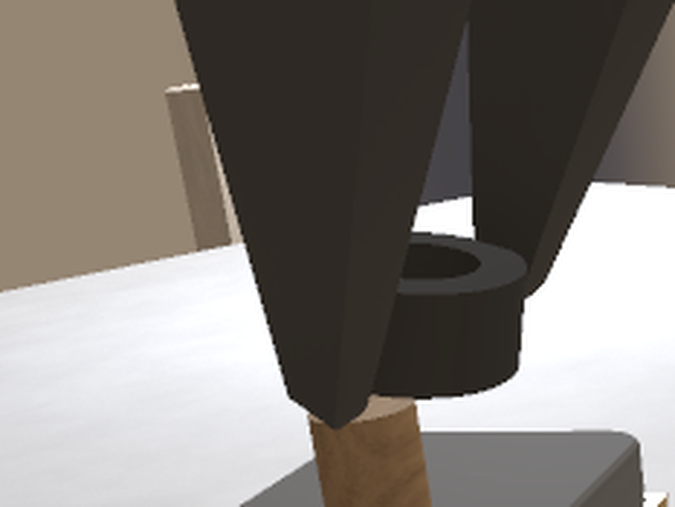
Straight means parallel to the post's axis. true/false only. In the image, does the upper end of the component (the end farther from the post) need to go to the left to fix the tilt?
true
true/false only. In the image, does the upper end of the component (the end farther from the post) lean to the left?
false
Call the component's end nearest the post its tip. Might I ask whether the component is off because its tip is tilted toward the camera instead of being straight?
No
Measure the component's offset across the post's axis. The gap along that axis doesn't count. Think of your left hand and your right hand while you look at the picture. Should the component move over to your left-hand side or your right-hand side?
It should move over to the left-hand side.
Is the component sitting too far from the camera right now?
No
